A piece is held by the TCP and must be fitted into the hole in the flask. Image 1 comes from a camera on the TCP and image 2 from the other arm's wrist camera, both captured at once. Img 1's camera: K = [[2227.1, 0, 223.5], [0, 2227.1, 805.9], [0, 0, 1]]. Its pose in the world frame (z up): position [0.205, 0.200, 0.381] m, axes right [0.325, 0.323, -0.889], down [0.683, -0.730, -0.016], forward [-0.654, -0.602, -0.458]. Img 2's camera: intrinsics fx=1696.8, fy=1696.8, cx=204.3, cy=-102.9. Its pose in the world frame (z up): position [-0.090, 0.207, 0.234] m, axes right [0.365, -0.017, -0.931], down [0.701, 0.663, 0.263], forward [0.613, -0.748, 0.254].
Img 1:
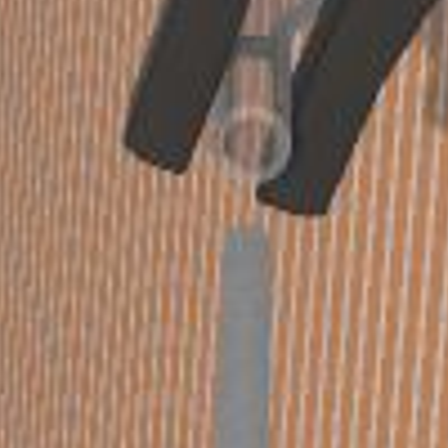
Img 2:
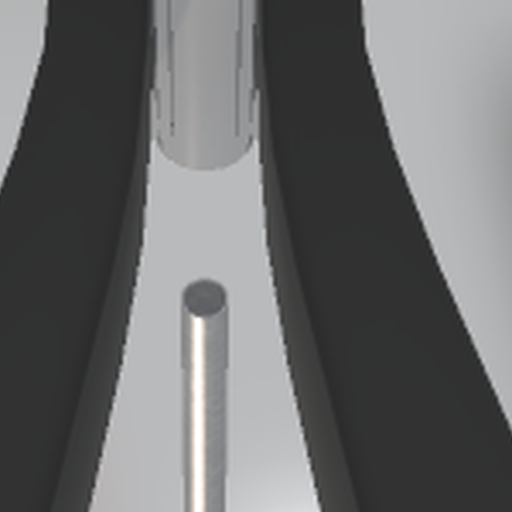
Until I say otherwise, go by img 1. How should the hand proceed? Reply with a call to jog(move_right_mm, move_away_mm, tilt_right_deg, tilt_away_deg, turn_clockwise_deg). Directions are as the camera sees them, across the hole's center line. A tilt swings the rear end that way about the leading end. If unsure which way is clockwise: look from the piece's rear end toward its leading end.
jog(0.0, 0.0, 0, 0, 0)
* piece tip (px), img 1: (247, 245)
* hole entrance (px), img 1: (251, 145)
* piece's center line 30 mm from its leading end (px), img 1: (242, 401)
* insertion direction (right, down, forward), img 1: [0.02, -0.63, 0.78]
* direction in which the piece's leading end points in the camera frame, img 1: [0.02, -0.63, 0.78]
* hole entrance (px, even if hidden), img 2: (204, 132)
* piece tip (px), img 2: (204, 298)
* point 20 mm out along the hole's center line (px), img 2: (204, 275)
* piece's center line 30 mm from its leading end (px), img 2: (204, 467)
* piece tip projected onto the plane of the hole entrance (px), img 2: (204, 132)
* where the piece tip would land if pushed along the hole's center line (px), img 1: (251, 145)
